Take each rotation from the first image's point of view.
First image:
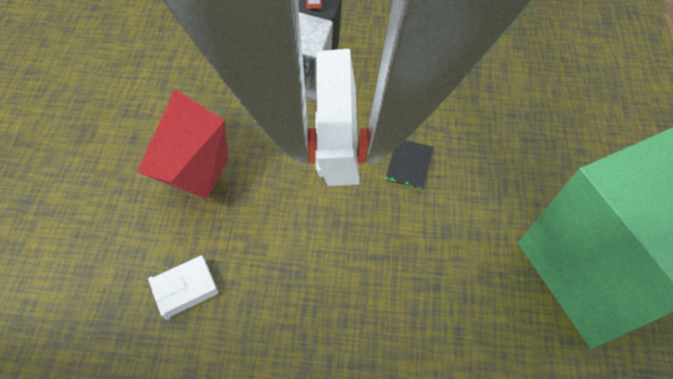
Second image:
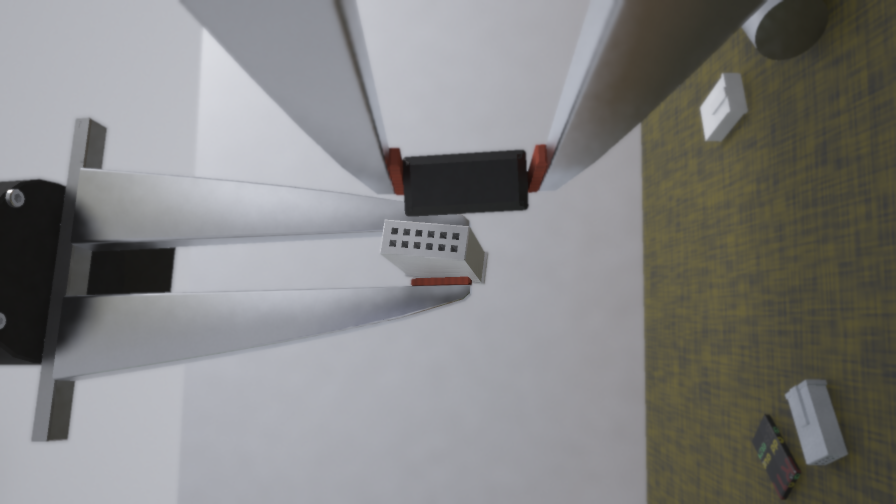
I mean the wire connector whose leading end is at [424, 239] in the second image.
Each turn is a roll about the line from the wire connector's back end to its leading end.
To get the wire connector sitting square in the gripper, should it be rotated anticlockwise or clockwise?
Clockwise
